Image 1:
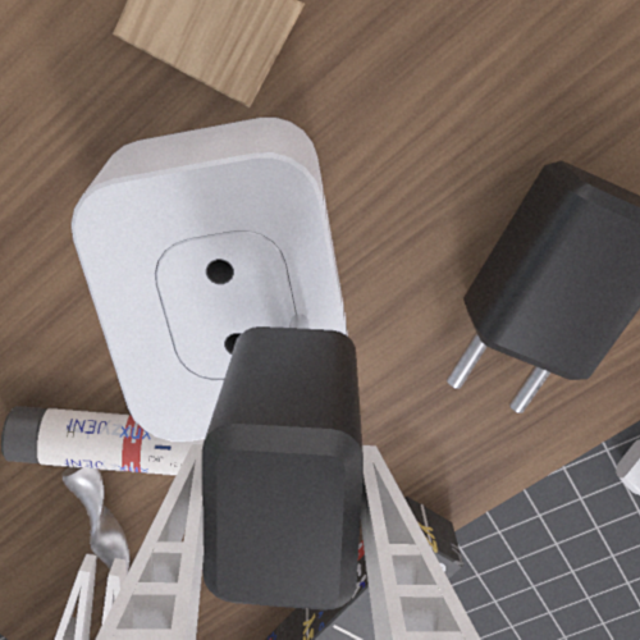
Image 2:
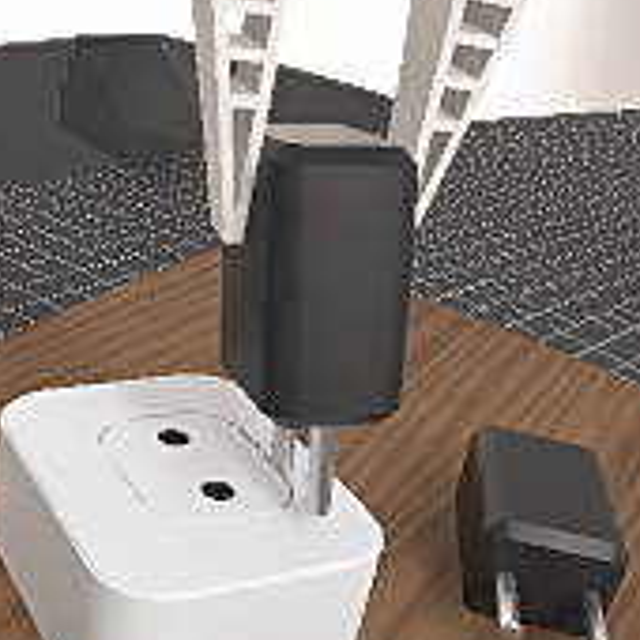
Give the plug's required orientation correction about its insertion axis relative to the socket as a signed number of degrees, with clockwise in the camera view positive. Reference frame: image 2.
-12°
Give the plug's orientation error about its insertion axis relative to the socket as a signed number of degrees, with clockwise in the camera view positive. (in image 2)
12°
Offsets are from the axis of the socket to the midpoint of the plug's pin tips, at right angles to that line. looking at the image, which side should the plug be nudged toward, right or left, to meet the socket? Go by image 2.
left
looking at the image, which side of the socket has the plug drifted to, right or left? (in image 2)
right
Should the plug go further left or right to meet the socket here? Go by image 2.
left
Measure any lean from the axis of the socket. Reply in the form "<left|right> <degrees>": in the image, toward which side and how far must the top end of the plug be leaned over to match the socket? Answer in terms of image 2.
right 6
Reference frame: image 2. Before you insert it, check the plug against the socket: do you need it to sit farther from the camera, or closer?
Farther
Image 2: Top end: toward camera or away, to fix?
toward
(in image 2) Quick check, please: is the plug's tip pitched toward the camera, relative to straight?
Yes
